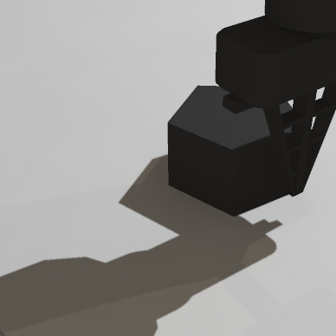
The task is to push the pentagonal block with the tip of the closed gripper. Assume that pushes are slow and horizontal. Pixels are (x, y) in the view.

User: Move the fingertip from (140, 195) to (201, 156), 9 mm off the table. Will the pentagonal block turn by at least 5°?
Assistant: Yes.
